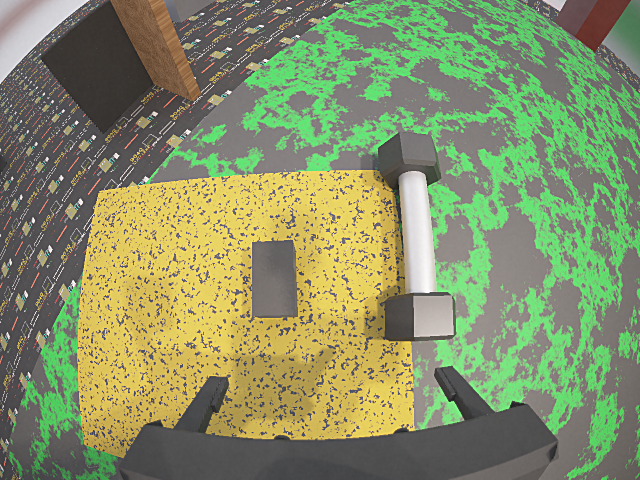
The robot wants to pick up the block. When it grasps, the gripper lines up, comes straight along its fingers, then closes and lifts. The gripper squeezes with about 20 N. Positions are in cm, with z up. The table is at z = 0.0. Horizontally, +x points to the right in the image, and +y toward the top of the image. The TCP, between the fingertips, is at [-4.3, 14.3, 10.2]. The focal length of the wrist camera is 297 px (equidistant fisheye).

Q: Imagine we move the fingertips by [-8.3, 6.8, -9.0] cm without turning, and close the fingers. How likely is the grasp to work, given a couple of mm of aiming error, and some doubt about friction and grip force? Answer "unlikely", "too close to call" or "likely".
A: unlikely

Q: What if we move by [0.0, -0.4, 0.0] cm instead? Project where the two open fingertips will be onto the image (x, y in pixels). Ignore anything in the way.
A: [228, 388] and [434, 379]

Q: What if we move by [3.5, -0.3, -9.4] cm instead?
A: [310, 367] and [431, 358]

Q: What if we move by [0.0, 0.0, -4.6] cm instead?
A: [250, 370] and [406, 363]

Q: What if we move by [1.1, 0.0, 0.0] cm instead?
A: [252, 382] and [455, 368]
